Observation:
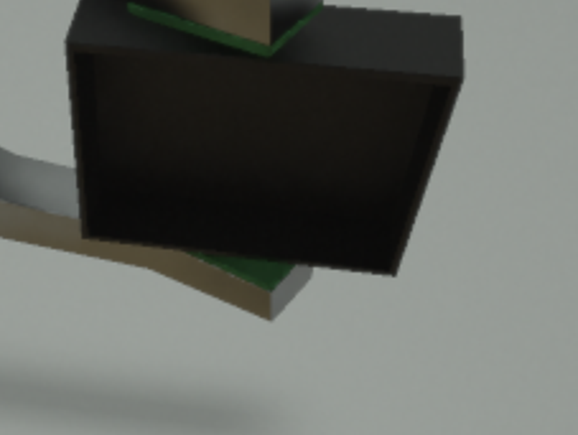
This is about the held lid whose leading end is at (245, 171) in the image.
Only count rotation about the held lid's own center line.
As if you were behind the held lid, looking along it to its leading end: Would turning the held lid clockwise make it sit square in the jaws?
Yes

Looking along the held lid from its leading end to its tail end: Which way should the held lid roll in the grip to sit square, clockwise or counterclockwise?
Counterclockwise
